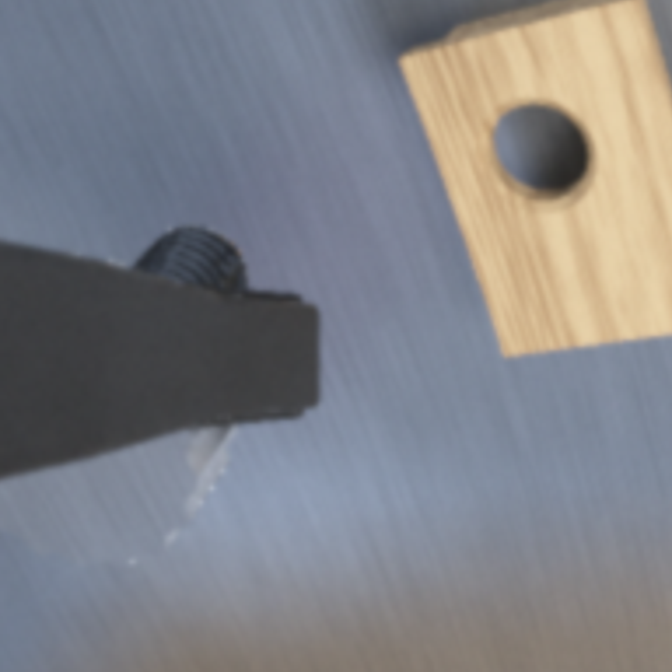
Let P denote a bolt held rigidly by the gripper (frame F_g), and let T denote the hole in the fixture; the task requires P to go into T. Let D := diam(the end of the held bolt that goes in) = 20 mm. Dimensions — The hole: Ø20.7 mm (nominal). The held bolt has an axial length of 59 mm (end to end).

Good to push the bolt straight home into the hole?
No. Tilt the bolt's rear end 3.4° to the left, pivoting on its tip. Move the bolt 51 mm to the right and 19 mm toward the top of the picture. Then slide it straight in.
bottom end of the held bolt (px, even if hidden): [201, 270]
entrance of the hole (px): [536, 156]
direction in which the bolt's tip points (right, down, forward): [0.40, -0.57, 0.71]
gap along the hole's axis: 43 mm
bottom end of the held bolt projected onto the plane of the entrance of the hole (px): [289, 183]
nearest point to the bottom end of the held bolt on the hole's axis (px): [483, 245]
